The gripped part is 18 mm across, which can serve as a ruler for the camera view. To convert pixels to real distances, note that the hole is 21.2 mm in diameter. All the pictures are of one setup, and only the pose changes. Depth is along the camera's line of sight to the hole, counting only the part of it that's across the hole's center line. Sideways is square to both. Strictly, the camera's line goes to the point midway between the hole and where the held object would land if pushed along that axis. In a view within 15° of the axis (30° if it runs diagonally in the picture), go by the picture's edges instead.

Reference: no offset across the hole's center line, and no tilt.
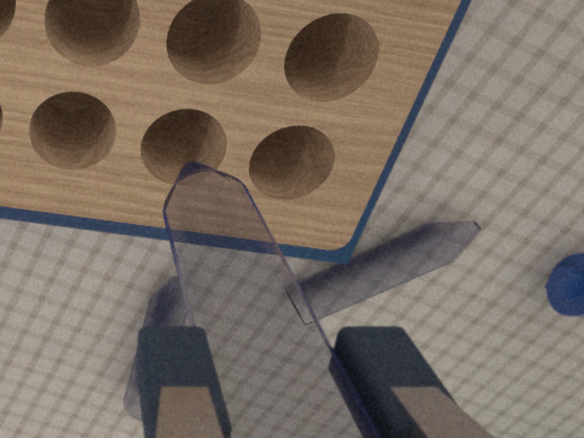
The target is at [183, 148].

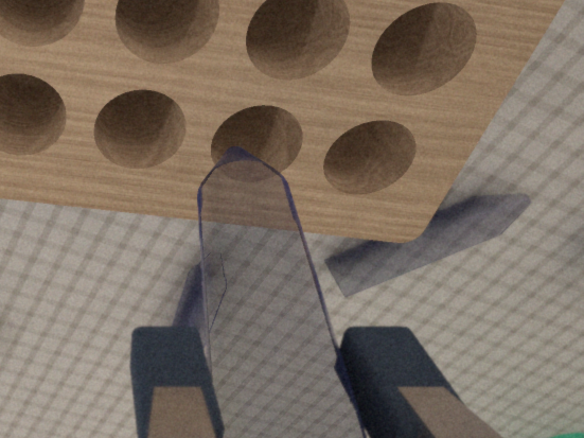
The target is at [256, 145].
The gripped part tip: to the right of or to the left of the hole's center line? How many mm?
Left, 5 mm

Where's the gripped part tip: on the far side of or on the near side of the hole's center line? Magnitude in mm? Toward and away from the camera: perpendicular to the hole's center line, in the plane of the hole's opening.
Near side, 4 mm
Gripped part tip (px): [235, 154]

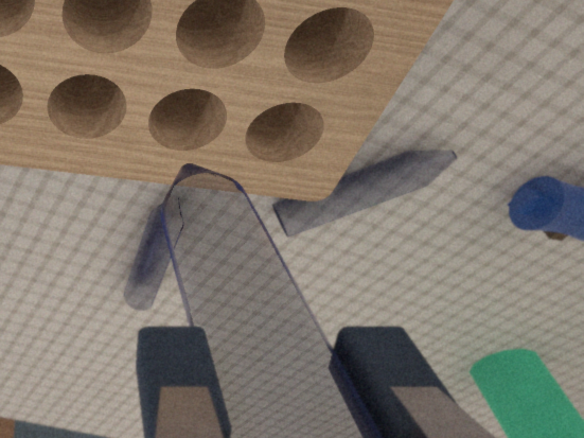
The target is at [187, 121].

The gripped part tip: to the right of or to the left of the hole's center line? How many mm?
Left, 3 mm

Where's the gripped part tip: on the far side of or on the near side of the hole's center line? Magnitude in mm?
Near side, 6 mm
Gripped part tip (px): [188, 171]

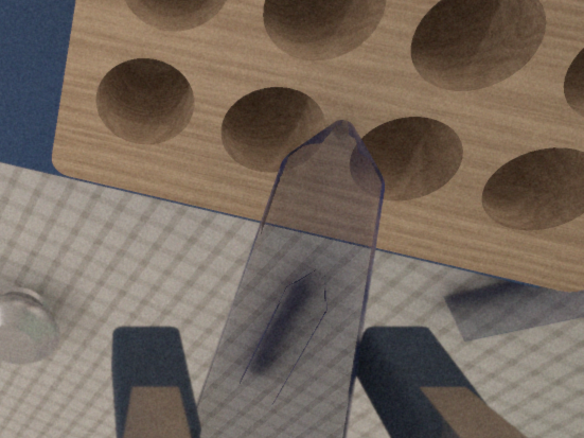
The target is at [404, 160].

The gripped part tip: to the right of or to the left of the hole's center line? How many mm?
Left, 7 mm

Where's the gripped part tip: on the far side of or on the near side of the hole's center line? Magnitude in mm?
Near side, 14 mm
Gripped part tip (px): [342, 128]

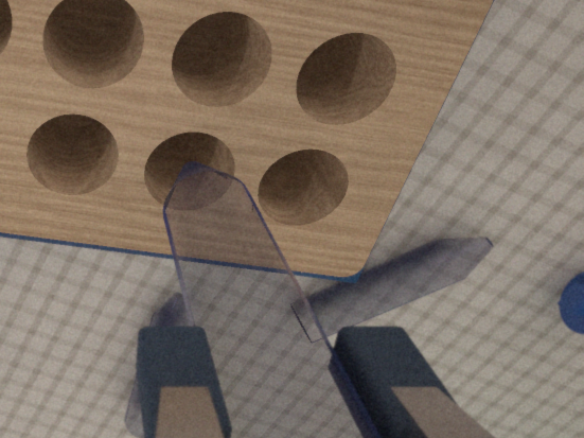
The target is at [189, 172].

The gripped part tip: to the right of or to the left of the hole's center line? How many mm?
Right, 1 mm

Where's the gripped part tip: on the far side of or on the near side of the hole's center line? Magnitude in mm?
Near side, 2 mm
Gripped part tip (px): [191, 169]

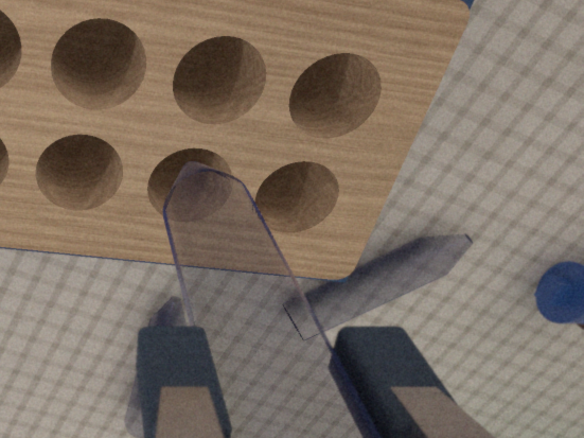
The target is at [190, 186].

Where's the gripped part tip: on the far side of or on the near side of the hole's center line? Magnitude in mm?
Near side, 9 mm
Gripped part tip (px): [191, 169]
